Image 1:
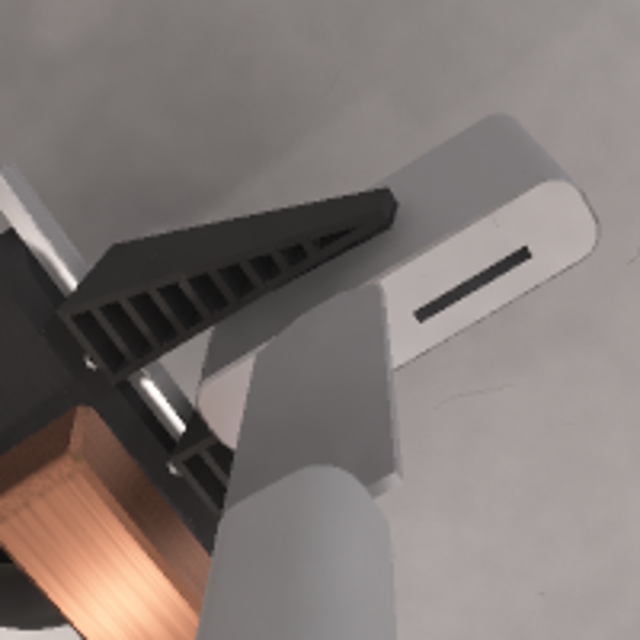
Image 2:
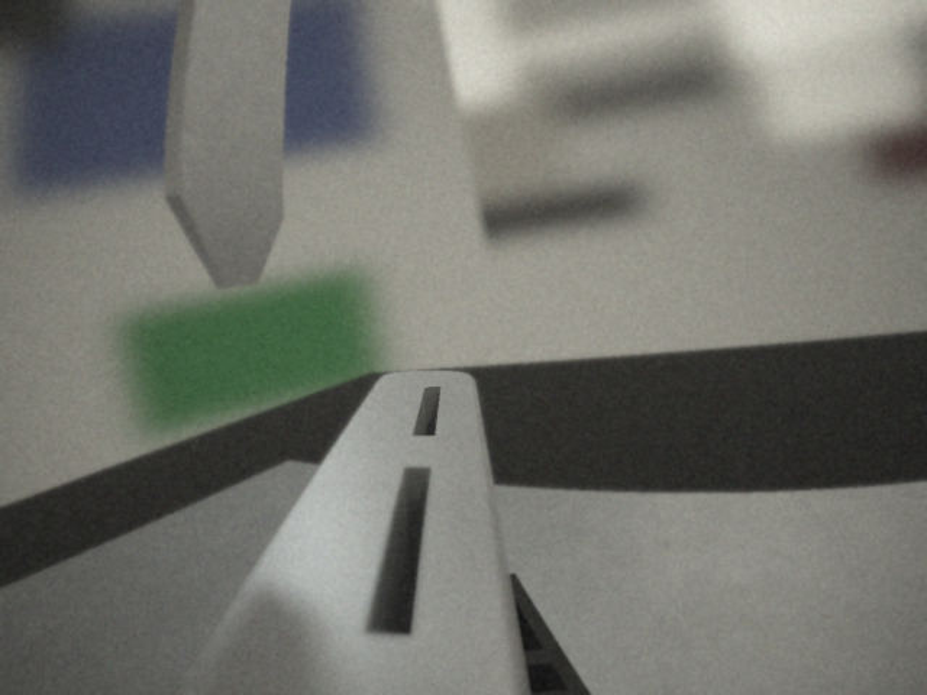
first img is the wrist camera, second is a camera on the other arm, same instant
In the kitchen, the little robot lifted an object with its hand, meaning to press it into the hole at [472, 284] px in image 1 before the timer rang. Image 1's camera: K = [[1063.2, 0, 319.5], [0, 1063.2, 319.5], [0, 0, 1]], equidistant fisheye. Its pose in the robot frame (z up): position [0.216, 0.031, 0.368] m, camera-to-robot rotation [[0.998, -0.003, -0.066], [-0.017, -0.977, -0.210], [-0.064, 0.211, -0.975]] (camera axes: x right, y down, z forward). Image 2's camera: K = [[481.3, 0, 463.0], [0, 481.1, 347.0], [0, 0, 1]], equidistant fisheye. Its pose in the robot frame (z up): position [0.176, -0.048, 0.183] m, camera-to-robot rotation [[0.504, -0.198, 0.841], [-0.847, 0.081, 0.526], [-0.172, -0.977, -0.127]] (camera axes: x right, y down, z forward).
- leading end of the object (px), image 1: (320, 306)
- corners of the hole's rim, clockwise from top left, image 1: (412, 312), (526, 244), (533, 256), (419, 324)
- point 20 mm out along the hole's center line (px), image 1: (487, 322)
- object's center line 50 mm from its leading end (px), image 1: (311, 436)
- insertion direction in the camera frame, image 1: [0.00, -0.36, 0.93]
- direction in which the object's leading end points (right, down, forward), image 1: [0.02, -0.35, 0.94]
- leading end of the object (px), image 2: (239, 286)
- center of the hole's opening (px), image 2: (429, 407)
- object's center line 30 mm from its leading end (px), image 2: (244, 20)
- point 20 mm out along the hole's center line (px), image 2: (426, 272)
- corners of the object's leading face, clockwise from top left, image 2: (217, 289), (251, 284), (258, 284), (225, 288)
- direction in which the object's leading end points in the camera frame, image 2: [0.03, 0.98, 0.17]
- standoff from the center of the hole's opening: 19.3 mm
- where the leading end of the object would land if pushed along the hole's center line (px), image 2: (255, 463)
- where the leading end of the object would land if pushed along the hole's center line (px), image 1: (320, 271)
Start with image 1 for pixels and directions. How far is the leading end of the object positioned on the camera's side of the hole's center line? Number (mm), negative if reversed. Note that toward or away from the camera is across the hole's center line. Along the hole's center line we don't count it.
9.0
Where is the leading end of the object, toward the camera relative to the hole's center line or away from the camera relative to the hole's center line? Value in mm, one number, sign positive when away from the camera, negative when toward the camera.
-9.0
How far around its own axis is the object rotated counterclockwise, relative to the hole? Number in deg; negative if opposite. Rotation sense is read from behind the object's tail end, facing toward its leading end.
-0.2
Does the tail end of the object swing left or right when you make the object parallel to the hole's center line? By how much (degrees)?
right, 1.2°
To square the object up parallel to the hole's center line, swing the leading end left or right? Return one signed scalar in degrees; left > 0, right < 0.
1.2
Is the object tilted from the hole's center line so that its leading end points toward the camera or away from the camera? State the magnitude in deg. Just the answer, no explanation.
away, 1.1°
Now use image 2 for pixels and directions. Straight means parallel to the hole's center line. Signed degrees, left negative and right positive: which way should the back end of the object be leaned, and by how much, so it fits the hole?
+1.6°
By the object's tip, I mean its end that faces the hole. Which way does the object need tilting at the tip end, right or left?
Left
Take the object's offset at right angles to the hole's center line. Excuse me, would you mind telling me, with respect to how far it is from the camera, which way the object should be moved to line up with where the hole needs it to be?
Farther from the camera
